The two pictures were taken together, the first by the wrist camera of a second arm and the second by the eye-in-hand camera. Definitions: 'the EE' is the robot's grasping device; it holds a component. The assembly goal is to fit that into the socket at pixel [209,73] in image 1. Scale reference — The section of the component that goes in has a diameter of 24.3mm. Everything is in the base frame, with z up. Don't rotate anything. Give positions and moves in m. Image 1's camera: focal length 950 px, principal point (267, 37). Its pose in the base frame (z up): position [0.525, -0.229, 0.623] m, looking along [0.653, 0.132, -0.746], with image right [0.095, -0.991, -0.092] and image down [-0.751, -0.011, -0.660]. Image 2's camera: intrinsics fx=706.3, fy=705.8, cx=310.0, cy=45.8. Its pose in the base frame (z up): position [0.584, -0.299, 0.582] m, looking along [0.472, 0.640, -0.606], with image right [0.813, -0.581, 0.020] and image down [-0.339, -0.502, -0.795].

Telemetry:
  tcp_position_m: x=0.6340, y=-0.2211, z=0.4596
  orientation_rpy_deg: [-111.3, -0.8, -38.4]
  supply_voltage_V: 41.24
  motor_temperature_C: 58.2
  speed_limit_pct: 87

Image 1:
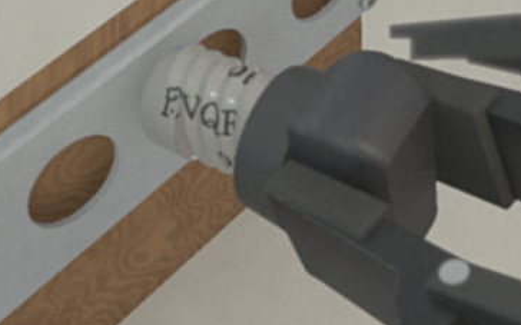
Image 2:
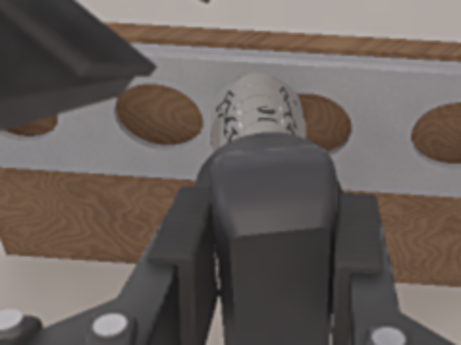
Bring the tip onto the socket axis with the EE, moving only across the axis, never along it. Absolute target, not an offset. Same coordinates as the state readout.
x=0.6444, y=-0.2297, z=0.4508
